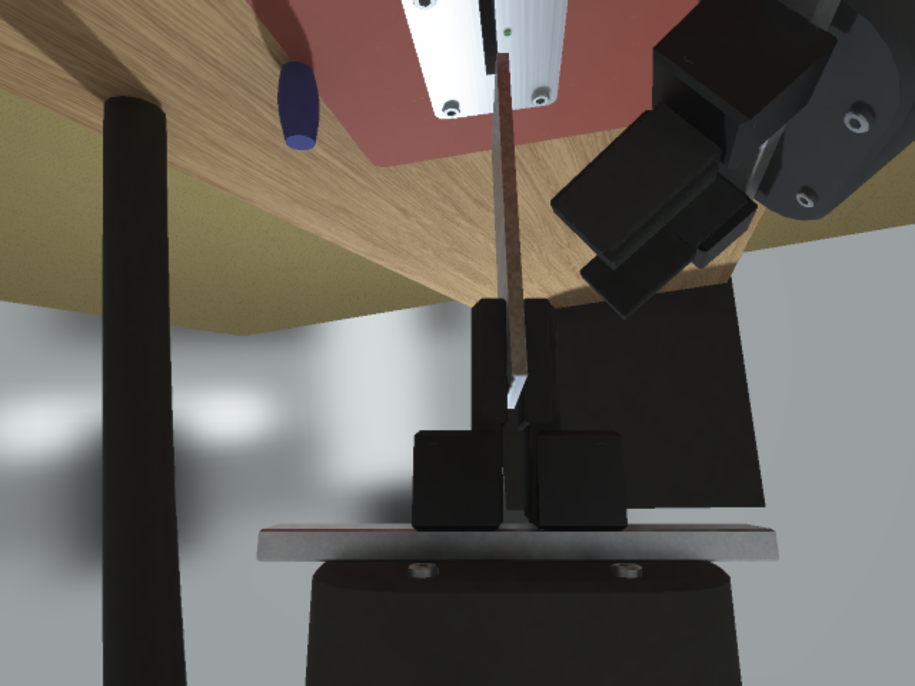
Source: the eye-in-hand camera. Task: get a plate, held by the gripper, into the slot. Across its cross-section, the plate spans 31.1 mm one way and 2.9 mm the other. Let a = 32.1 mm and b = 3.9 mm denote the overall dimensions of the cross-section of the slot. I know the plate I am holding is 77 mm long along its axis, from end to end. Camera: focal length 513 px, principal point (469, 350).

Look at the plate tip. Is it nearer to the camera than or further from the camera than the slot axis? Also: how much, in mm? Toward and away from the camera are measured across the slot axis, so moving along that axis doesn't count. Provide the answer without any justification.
further, 1 mm
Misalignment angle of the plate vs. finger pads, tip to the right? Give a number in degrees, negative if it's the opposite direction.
-1.3
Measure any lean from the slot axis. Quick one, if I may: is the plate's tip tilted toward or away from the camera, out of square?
Away
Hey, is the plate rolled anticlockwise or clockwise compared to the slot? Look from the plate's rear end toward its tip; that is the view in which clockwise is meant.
clockwise
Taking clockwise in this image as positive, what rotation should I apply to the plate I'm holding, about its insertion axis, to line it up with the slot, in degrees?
-6.1°
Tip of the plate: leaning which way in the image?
Right
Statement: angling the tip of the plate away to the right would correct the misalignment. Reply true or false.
false
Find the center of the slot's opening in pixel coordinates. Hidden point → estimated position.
(489, 34)
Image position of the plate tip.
(499, 103)
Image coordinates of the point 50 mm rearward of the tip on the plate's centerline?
(507, 279)
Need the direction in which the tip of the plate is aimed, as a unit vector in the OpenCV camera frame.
[-0.02, -0.95, 0.30]
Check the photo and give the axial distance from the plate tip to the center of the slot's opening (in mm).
19 mm
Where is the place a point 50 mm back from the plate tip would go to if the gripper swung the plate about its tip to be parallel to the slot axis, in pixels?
(517, 291)
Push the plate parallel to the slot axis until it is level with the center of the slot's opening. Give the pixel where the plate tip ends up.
(492, 36)
